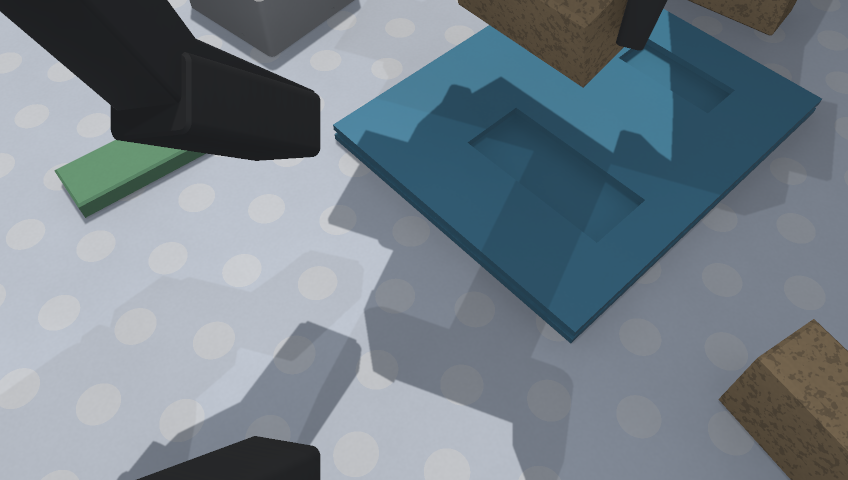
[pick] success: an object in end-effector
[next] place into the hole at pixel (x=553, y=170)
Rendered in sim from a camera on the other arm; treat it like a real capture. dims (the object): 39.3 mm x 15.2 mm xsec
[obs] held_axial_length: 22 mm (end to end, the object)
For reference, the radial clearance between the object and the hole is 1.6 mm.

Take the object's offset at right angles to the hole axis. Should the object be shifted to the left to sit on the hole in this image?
No
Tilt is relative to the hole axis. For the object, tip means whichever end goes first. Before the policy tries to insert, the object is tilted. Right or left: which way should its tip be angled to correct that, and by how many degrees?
Left, 8 degrees
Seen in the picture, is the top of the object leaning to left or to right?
left
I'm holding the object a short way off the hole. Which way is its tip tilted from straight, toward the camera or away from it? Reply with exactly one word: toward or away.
away
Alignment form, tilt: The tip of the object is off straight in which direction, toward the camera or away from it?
The tip is off straight by 14° away from the camera.
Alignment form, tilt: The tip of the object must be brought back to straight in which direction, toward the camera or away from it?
The tip must be brought back 14° toward the camera.
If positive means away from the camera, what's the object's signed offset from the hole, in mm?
+21.3 mm
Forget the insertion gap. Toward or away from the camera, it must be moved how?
Toward the camera
